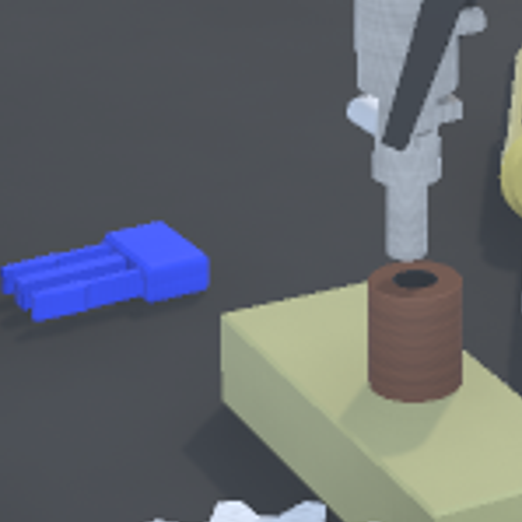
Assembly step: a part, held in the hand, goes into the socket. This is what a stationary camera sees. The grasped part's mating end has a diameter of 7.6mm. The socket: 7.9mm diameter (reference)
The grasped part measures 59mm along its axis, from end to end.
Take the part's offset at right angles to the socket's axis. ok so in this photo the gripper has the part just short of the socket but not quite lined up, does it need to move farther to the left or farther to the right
farther to the right
